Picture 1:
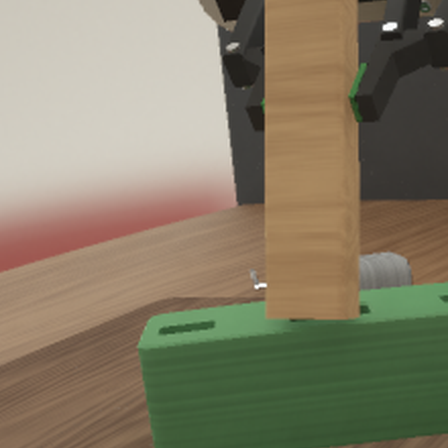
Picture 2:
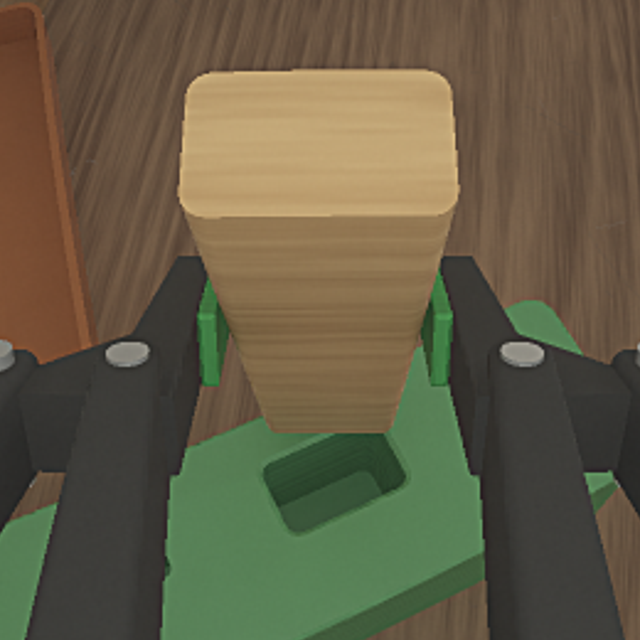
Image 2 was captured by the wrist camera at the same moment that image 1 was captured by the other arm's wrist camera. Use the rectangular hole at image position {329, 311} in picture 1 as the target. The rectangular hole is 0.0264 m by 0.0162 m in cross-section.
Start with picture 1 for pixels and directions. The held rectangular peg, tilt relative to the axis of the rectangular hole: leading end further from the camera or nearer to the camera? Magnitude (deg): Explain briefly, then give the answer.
If it were straight, the held rectangular peg would be seen about 77° from end-on
It's seen about 87° from end-on
Its rear end leans 87 - 77 = 10° further from the camera, so its leading end points nearer to the camera
Answer: nearer, 10°
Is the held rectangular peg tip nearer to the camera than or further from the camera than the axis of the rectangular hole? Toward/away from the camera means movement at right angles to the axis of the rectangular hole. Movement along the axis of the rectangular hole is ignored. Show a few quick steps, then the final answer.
Picture 1: leading end at (312, 317), rectangular hole at (329, 311)
Picture 2: leading end at (330, 395), rectangular hole at (334, 473)
Let g be the gap along the axis, d the offset away from picture 1's camera, and s the offset to the right in picture 1
s ≈ -5.4 mm
In picture 1 it looks -1.6 mm out along the axis: 0.97 g + 0.22 d = -1.6
In picture 2 it looks 16.1 mm out along the axis: 0.34 g - 0.86 d - 0.38 s = 16.1
Solving: g = 1.9 mm, d = -15.6 mm
Answer: nearer
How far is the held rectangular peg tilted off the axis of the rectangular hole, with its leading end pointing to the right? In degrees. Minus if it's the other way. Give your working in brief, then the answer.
Leading end at (312, 317)
50 mm back along its center line: (311, 155)
If it were straight, that would be at (296, 155)
The difference has a component of 15.3 px to the right
At about 3.35 px/mm, that's 15.3 / 3.35 = 4.6 mm
Its rear end leans asin(4.6 / 50) = 5° that way, so its leading end points to the left
Answer: -5
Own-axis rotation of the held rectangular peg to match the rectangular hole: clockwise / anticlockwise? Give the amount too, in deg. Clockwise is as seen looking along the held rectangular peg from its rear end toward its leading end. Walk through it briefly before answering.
Across its leading end, its midline runs from (273, 317) to (353, 318)
Matched to the rectangular hole, that would run from (270, 318) to (355, 317)
So it's rolled about 26° clockwise
Answer: anticlockwise, 26°
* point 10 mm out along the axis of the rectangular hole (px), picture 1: (326, 280)
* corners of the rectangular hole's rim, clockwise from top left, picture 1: (287, 310), (366, 301), (373, 312), (290, 321)
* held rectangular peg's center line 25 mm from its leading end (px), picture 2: (328, 364)
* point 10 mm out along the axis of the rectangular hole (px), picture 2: (334, 455)
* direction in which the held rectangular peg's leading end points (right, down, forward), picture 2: [0.02, 0.34, 0.94]
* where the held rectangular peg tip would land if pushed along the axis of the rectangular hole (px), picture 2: (330, 399)
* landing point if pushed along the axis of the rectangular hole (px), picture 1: (313, 324)
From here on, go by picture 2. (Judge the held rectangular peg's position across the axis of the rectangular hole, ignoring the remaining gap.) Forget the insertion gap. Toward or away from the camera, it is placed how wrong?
Too far away from the camera
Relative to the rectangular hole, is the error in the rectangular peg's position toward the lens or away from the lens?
Away from the lens
